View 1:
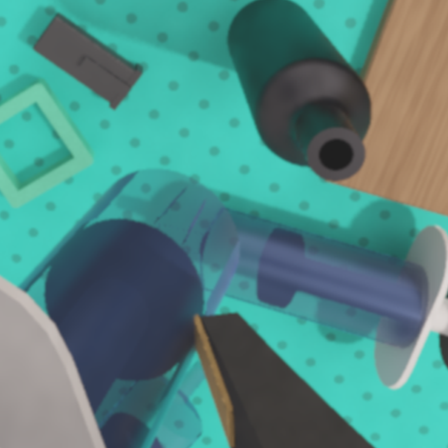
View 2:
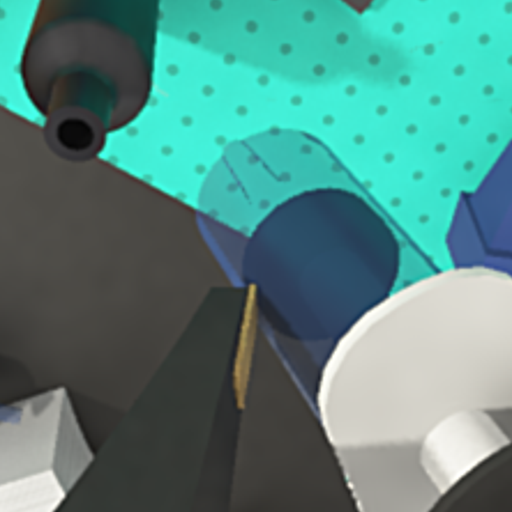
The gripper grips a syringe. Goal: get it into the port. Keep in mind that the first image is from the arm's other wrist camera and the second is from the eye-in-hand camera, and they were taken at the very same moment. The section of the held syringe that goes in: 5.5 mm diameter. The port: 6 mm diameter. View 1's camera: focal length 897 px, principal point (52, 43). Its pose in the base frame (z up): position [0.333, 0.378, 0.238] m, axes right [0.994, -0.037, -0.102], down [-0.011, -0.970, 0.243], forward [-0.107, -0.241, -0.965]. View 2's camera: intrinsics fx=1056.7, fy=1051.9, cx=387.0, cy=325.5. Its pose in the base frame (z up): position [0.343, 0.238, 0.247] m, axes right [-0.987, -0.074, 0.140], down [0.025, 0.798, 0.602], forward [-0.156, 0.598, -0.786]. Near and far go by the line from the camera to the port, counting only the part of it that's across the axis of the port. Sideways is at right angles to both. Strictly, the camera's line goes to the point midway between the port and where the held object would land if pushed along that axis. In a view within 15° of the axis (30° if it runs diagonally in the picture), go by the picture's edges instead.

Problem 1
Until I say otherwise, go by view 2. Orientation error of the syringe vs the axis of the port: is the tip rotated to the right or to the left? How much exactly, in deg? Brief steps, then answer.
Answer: Tip at (235, 152)
50 mm back along its center line: (373, 332)
If it were straight, that would be at (246, 349)
The difference has a component of 126.5 px to the right
At about 8.17 px/mm, that's 126.5 / 8.17 = 15.5 mm
Its tail end leans asin(15.5 / 50) = 18° that way, so its tip points to the left
Answer: Left, 18°
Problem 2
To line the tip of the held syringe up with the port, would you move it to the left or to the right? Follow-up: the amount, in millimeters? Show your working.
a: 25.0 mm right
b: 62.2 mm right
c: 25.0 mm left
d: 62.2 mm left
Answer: Tip at (235, 152), port at (75, 134)
Gap along the axis ≈ 12.2 mm
Pushed straight in, it lands at (233, 117)
Its miss has a component of 156.4 px to the right
Scale that way ≈ 6.25 px/mm
Offset = 156.4 / 6.25 = 25.0 mm
Answer: c
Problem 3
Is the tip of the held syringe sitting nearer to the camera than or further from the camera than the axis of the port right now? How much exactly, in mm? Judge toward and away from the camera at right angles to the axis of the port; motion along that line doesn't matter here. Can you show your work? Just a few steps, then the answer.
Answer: View 2: tip at (235, 152), port at (75, 134)
View 1: tip at (192, 199), port at (336, 154)
Let g be the gap along the axis, d the offset away from view 2's camera, and s the offset to the right in view 2
s ≈ 25.0 mm
In view 2 it looks -3.1 mm out along the axis: 0.47 g + 0.88 d - 0.13 s = -3.1
In view 1 it looks -3.8 mm out along the axis: 0.4 g - 0.74 d - 0.54 s = -3.8
Solving: g = 12.4 mm, d = -6.4 mm
Answer: Nearer, 6.4 mm
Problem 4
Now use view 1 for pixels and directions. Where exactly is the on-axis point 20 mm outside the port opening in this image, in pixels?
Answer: (362, 201)
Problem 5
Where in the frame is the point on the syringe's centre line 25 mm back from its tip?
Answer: (145, 267)
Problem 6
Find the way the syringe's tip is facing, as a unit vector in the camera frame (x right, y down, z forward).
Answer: [0.41, -0.24, 0.88]
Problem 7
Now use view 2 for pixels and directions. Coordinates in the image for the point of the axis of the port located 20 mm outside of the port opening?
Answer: (62, 196)
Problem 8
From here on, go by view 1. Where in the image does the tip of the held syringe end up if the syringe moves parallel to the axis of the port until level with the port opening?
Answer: (189, 171)
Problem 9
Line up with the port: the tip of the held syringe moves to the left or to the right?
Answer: Right
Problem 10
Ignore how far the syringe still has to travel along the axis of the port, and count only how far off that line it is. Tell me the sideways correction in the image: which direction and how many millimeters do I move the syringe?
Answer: Right, 25.3 mm
